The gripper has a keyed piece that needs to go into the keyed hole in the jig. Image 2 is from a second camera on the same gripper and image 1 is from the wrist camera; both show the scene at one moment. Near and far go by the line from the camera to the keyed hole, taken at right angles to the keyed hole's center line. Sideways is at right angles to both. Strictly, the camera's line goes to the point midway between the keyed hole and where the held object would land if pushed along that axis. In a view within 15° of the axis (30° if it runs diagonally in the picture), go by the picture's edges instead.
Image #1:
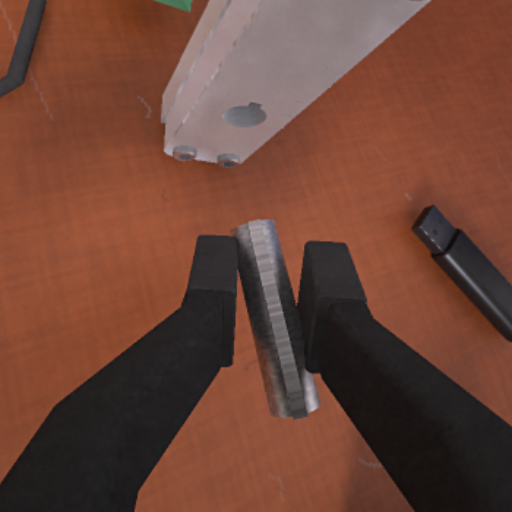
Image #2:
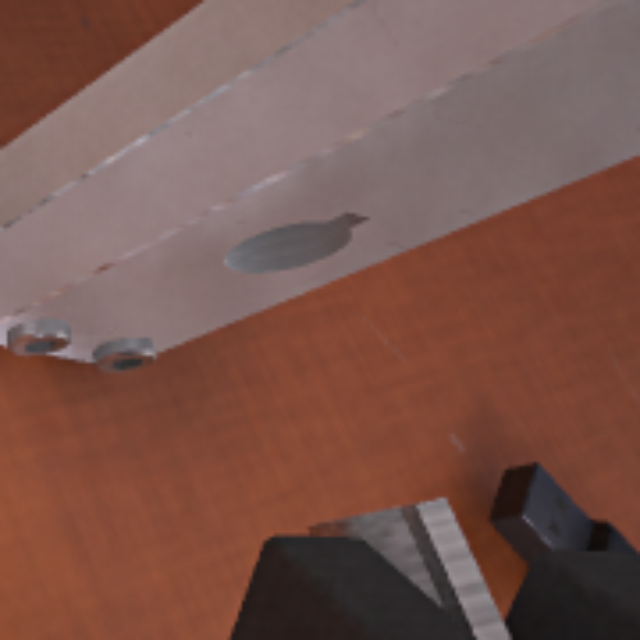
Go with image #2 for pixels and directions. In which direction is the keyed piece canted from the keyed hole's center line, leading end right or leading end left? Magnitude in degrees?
6.9° left
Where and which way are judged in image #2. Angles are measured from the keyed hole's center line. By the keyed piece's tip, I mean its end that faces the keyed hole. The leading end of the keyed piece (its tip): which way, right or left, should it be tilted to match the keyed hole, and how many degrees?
Right, 6.9°
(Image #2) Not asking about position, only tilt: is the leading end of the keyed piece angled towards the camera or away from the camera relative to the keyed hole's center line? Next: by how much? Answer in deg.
12.4° towards
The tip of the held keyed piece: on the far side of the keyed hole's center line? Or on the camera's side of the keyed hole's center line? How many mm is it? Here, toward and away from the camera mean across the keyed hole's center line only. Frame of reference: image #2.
1.4 mm to the far side
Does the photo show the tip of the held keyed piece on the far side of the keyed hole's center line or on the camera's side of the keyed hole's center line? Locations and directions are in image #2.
far side
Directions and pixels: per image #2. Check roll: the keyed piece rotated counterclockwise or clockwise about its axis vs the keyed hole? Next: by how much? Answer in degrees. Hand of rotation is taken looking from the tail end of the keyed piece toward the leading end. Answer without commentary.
22.8° counterclockwise
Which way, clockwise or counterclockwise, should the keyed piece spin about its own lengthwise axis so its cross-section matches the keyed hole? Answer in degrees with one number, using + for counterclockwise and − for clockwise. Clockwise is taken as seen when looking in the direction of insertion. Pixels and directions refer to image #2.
-22.8
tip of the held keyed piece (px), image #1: (252, 225)
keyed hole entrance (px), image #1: (244, 116)
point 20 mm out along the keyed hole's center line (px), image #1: (245, 196)
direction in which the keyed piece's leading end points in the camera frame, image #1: [-0.21, -0.94, 0.28]
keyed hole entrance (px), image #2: (287, 248)
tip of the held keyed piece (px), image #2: (371, 512)
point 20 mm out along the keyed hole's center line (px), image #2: (341, 442)
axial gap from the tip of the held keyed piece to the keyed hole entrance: 26.3 mm
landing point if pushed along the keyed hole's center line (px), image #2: (297, 251)
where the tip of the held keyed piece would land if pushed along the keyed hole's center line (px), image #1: (250, 118)
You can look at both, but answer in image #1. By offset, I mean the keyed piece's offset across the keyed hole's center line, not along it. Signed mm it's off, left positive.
-1.4 mm
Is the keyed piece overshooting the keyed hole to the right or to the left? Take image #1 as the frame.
right
